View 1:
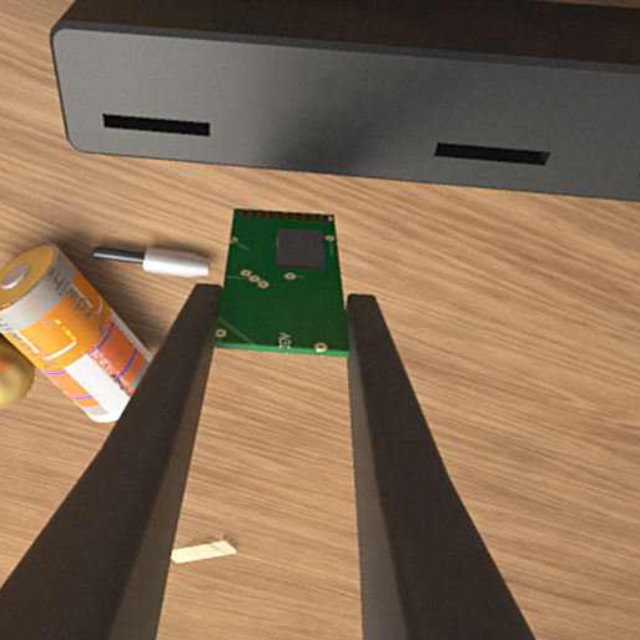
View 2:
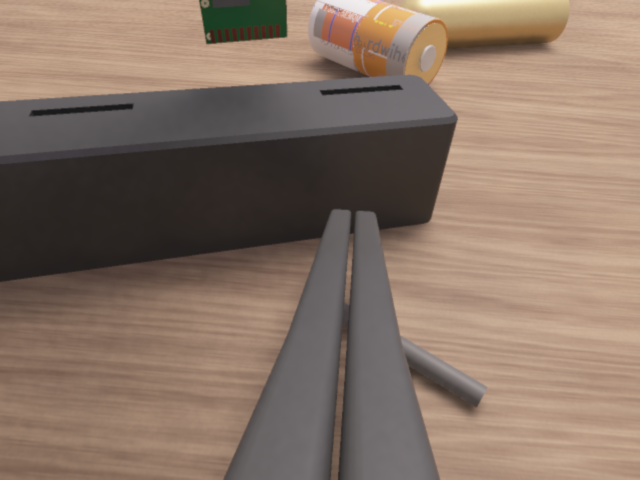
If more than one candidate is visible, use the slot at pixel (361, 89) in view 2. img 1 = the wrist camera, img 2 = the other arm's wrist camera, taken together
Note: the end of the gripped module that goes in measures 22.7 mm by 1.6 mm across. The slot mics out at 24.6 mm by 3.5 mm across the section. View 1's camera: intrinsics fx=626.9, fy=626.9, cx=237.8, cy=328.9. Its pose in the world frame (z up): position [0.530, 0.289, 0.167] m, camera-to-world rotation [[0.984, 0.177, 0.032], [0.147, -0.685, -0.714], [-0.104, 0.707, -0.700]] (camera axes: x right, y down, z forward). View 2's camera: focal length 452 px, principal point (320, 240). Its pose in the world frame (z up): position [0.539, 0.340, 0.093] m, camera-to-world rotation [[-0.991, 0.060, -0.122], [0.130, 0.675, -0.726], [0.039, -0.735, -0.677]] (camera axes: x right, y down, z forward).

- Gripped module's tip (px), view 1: (283, 213)
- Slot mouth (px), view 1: (156, 125)
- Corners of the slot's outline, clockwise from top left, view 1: (102, 113), (210, 122), (210, 136), (104, 127)
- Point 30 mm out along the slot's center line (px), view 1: (126, 199)
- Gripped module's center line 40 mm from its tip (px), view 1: (282, 322)
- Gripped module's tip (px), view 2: (247, 40)
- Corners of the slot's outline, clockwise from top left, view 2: (319, 90), (399, 84), (403, 89), (322, 95)
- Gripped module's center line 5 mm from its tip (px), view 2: (245, 21)
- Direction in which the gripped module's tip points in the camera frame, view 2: [-0.03, 0.65, 0.76]
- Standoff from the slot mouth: 10.8 mm
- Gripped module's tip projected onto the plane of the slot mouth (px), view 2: (249, 77)
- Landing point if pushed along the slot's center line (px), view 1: (286, 187)
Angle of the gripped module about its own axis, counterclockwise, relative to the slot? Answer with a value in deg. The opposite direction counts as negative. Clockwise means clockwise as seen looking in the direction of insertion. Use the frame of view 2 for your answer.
0.4
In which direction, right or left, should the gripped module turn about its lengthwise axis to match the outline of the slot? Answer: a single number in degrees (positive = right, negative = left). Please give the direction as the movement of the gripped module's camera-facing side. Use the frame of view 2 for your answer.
-0.4
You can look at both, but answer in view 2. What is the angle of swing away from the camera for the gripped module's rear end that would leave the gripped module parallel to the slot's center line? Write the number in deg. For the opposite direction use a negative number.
6.8
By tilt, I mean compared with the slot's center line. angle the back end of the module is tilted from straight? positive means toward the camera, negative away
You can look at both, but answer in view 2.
+6.8°
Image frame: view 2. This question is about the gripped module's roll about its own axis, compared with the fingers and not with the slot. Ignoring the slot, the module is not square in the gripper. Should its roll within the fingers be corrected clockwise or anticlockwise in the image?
Anticlockwise
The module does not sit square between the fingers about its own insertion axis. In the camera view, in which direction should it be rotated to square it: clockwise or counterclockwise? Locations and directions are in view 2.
Counterclockwise
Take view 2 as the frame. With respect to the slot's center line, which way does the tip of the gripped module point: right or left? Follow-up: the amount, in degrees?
Right, 0.7°
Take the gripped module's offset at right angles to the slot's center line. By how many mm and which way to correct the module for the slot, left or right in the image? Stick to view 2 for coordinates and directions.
32.9 mm right
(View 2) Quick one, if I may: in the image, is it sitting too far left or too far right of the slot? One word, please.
left
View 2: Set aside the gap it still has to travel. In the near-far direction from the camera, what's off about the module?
It's too far from the camera.
